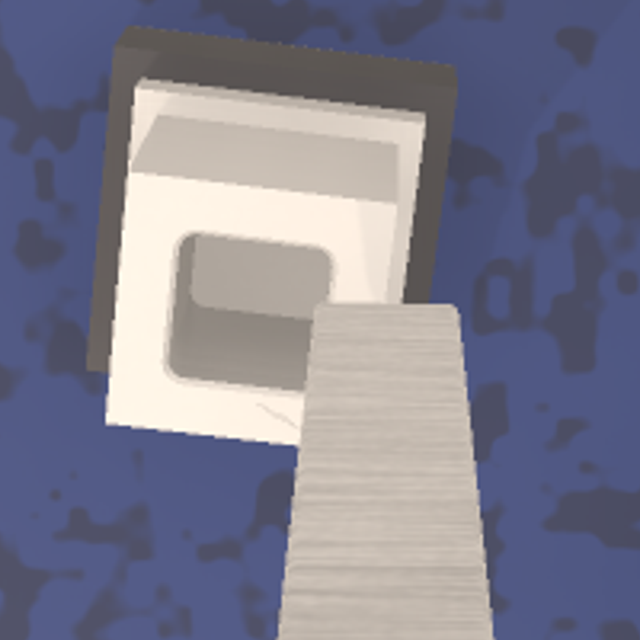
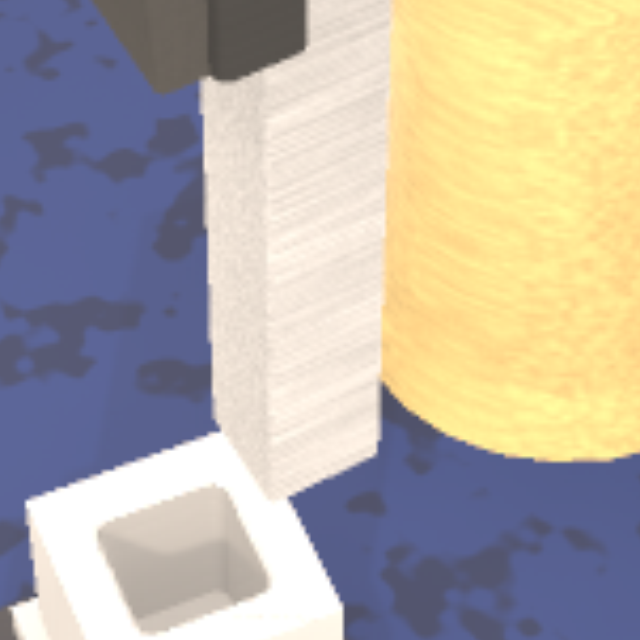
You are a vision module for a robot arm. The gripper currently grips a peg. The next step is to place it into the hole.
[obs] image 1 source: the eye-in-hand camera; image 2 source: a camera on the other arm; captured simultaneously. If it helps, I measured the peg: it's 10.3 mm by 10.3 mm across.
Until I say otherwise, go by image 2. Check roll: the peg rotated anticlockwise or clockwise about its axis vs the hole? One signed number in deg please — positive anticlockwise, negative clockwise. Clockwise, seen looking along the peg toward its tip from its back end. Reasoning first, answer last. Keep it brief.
Across its tip, its midline runs from (245, 459) to (345, 412)
Matched to the hole, that would run from (242, 455) to (347, 417)
So it's rolled about 6° anticlockwise
So: 6
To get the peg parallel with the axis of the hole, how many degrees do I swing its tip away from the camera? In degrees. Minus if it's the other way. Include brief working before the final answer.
If it were straight, the peg would be seen about 34° from end-on
It's seen about 35° from end-on
Its back end leans 35 - 34 = 1° further from the camera, so its tip points nearer to the camera
So: 1
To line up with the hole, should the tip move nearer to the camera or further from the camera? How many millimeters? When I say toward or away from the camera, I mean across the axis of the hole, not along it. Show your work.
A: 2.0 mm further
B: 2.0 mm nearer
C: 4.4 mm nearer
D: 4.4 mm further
Image 2: tip at (295, 435), hole at (182, 554)
Image 1: tip at (385, 369), hole at (249, 315)
Let g be the gap along the axis, d the offset away from image 2's camera, and s the offset to the right in image 2
s ≈ 9.6 mm
In image 2 it looks 9.0 mm out along the axis: 0.52 g + 0.85 d - 0.03 s = 9.0
In image 1 it looks 1.7 mm out along the axis: 0.32 g - 0.91 d + 0.24 s = 1.7
Solving: g = 10.7 mm, d = 4.4 mm
So: C
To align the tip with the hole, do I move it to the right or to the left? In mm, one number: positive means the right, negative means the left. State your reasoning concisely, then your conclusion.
Tip at (295, 435), hole at (182, 554)
Gap along the axis ≈ 10.5 mm
Pushed straight in, it lands at (295, 505)
Its miss has a component of 114.0 px to the right
Scale that way ≈ 11.88 px/mm
Offset = 114.0 / 11.88 = 9.6 mm
So: -9.6
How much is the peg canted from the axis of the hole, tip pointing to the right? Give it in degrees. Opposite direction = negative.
0
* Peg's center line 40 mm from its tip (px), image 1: (384, 608)
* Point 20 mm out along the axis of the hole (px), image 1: (228, 408)
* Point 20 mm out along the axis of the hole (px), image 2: (175, 420)
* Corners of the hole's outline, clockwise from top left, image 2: (92, 523), (221, 476), (274, 585), (142, 635)
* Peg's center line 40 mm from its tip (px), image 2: (294, 119)
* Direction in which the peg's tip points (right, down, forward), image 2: [-0.04, 0.66, 0.75]
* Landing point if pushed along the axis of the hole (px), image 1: (386, 323)
